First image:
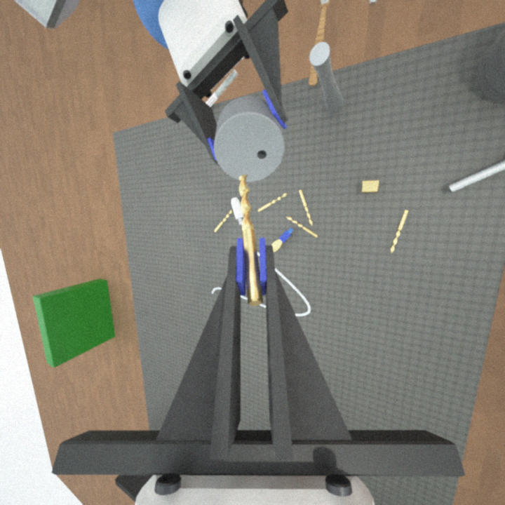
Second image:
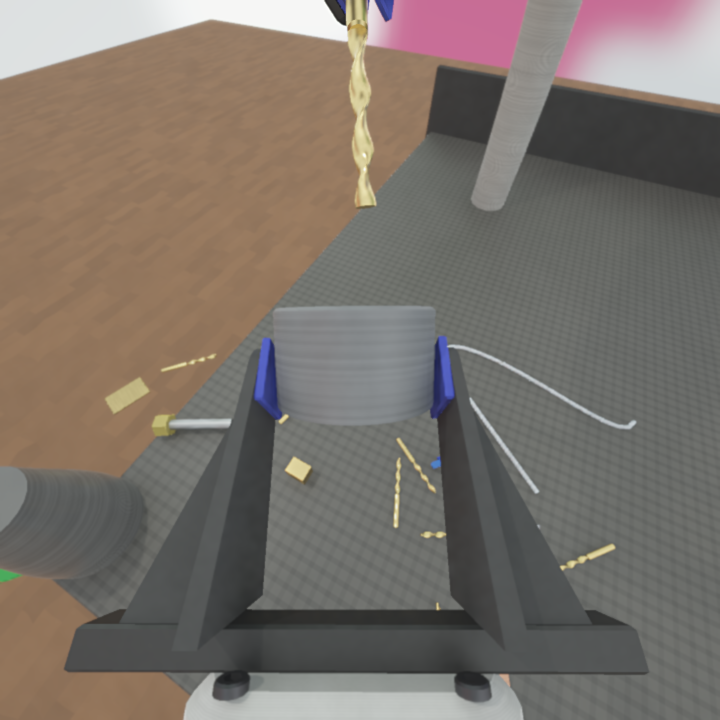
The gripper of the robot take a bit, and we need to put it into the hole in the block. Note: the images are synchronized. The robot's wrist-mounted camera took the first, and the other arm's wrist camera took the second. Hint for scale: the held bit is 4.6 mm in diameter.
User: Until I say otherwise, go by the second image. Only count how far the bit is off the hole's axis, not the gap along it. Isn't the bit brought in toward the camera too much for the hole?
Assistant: Yes
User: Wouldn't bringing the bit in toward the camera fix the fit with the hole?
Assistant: No
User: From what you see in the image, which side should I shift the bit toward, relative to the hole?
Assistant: The left
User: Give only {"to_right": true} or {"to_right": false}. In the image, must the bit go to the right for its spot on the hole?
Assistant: {"to_right": false}
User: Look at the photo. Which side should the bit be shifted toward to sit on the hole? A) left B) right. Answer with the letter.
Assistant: A
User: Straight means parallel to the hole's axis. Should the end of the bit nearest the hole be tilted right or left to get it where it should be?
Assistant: left
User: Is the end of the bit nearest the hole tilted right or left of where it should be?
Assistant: right
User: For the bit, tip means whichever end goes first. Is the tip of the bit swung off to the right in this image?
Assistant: Yes.
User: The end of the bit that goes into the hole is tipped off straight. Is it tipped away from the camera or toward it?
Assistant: toward
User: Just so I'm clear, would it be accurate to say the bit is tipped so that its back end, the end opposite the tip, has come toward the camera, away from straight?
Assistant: No
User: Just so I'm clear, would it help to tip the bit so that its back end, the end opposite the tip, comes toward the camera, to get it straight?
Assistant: Yes
